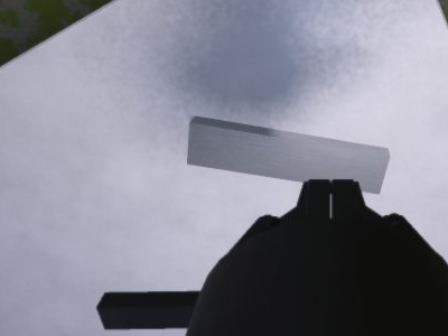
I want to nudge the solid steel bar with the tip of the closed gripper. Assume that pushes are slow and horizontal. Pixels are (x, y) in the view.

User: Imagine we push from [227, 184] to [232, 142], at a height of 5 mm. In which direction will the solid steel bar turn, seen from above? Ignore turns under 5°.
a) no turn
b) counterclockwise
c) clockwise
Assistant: c

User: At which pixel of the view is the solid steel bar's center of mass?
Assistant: [289, 156]
